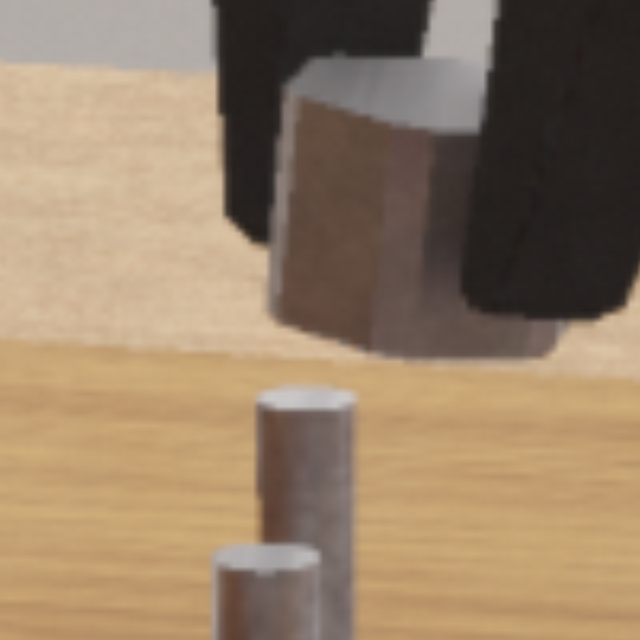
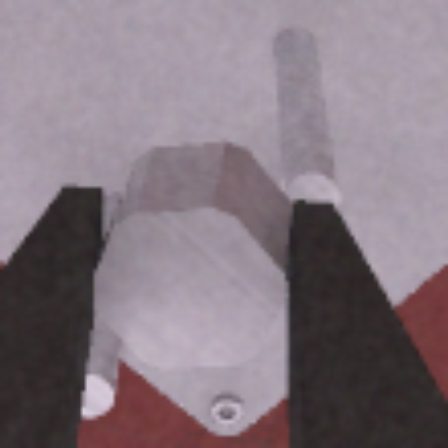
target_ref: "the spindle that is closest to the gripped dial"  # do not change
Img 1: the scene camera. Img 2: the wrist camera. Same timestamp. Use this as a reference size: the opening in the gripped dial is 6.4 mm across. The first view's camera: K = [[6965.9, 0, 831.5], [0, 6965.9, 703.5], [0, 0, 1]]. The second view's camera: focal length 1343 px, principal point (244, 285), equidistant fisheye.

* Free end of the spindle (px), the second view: (311, 198)

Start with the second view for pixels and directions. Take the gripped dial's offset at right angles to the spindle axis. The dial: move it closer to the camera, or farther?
Farther

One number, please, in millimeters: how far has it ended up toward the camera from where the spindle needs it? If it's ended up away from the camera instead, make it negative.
+1.5 mm

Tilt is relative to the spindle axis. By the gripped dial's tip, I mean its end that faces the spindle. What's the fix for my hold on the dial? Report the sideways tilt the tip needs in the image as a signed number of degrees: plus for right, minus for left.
-5°
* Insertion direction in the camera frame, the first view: [-0.02, 0.96, 0.28]

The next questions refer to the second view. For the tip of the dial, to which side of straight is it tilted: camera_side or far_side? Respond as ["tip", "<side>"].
["tip", "camera_side"]

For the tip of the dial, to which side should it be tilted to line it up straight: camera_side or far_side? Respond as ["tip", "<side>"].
["tip", "far_side"]
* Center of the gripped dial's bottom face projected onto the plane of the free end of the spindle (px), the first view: (418, 437)
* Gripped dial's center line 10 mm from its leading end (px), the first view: (435, 159)
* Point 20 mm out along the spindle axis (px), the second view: (321, 291)
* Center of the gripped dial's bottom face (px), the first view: (419, 321)
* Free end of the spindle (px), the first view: (307, 398)
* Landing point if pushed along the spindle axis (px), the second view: (204, 188)
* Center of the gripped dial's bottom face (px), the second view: (203, 218)
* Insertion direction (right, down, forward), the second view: [0.00, -0.49, 0.87]
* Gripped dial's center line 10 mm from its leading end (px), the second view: (192, 269)
